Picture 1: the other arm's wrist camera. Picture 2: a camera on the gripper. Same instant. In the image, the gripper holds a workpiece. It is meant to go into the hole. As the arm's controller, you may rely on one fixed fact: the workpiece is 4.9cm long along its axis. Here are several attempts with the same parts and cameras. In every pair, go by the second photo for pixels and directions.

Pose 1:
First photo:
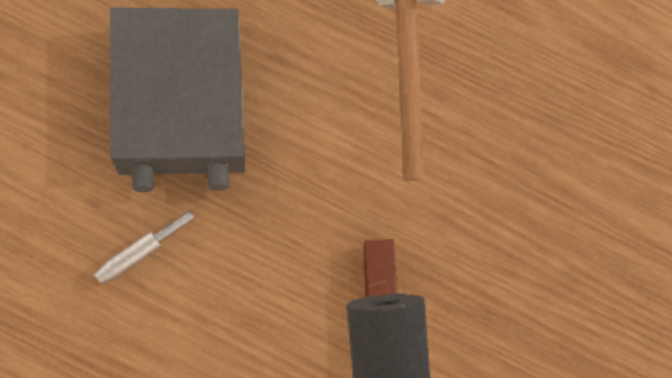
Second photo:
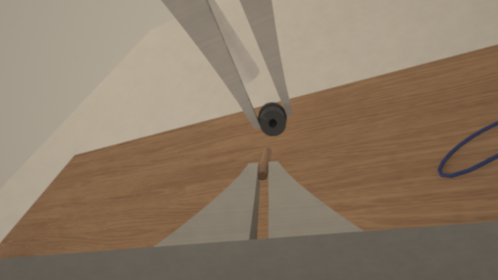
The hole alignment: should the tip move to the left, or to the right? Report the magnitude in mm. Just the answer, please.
right, 3.0 mm
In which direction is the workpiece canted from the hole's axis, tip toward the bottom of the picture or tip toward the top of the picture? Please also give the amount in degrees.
down, 1.0°
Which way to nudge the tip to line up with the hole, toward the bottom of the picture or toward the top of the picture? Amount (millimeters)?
up, 11.1 mm
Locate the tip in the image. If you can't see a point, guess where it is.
(267, 151)

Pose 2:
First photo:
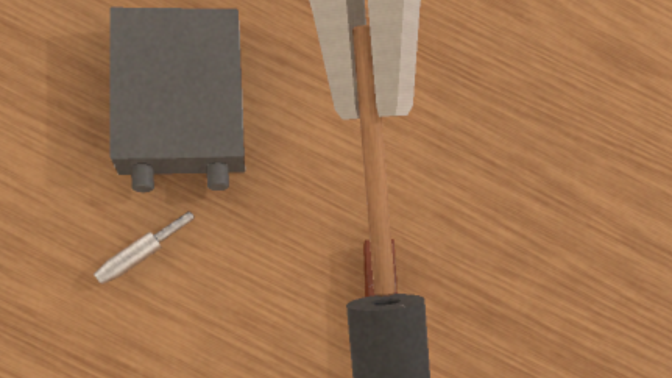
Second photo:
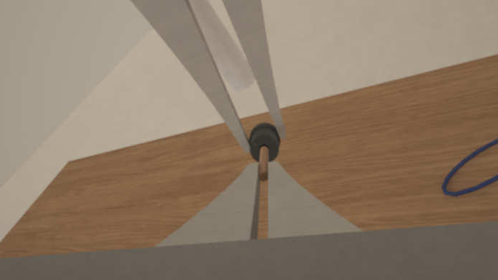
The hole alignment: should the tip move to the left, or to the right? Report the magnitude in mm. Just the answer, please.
0.0 mm
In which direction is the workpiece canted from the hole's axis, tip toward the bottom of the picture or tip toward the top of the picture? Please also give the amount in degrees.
0.0°
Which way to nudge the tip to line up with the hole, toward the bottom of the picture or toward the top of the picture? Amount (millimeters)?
0.0 mm
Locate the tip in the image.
(264, 150)
